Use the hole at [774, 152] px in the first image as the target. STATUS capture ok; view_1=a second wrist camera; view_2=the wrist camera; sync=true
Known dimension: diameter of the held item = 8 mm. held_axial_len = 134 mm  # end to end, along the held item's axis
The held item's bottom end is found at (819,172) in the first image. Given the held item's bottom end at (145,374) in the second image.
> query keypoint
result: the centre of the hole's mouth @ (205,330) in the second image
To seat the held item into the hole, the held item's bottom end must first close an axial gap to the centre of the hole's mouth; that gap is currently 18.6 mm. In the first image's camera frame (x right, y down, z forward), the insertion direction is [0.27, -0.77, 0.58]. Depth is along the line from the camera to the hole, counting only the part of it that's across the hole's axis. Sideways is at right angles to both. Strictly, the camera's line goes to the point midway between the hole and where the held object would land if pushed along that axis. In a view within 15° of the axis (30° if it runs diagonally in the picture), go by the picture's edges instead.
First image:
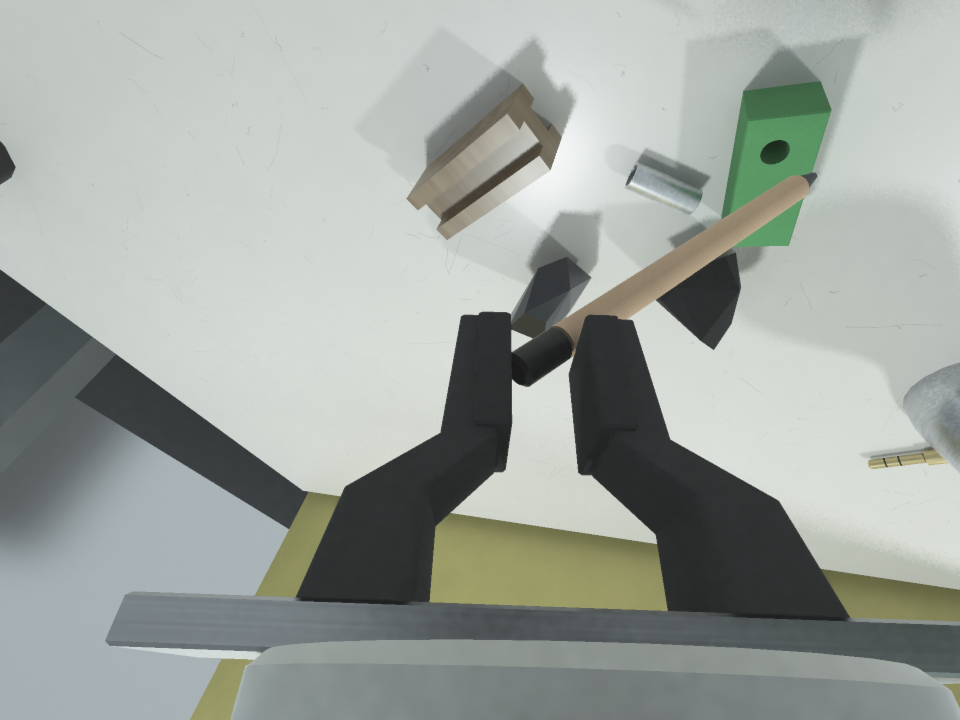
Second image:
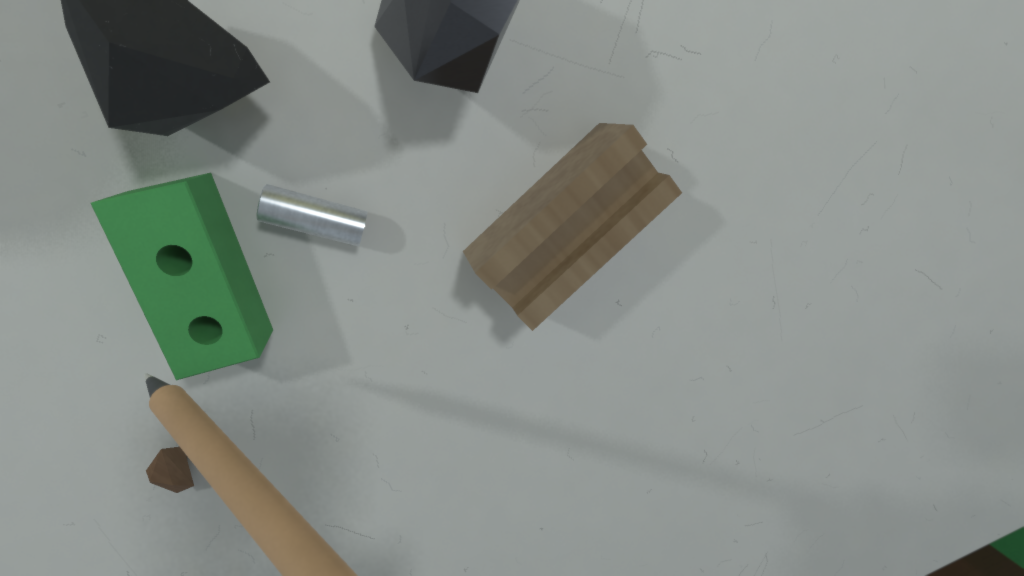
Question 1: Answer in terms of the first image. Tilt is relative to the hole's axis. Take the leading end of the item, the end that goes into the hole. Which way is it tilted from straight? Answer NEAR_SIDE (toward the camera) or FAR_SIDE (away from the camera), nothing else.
FAR_SIDE
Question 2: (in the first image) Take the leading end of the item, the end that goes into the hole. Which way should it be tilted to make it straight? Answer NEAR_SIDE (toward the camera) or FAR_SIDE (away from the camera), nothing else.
NEAR_SIDE
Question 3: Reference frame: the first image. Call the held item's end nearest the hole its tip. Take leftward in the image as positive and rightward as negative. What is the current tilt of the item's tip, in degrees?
-25°
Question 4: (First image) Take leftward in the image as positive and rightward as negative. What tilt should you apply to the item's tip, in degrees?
25°
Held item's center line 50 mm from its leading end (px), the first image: (737,226)
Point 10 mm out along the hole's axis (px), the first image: (777,167)
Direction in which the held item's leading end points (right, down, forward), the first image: [0.77, -0.48, 0.42]
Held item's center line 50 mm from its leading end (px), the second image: (224,465)
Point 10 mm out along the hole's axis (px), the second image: (194,343)
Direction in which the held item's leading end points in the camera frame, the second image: [-0.74, -0.28, 0.62]
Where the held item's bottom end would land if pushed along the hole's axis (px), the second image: (171,346)
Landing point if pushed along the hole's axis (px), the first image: (810,144)
